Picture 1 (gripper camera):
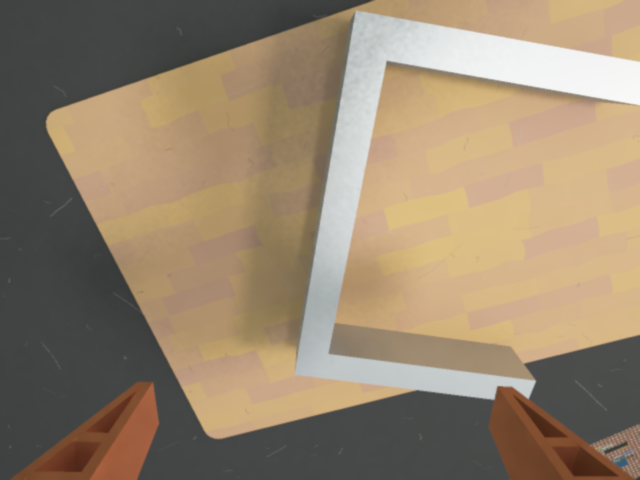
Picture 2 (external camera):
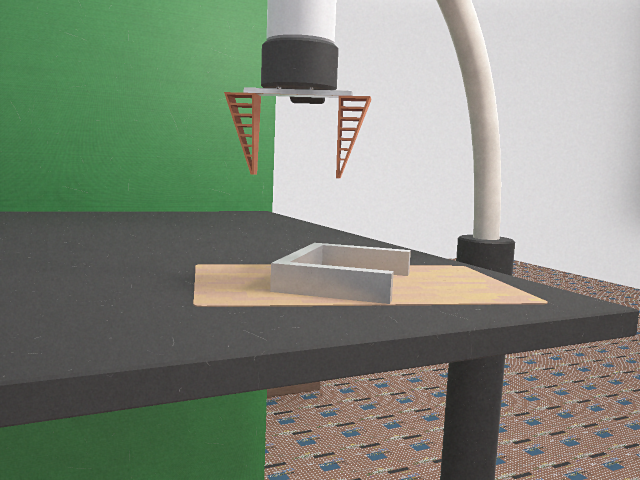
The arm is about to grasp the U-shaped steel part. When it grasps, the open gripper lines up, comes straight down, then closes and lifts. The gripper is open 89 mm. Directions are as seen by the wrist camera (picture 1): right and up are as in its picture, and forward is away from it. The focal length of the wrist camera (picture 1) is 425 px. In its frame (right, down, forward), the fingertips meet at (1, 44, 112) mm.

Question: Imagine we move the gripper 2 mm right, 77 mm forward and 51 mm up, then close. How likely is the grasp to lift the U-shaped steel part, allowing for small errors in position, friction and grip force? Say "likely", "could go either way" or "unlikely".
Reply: unlikely
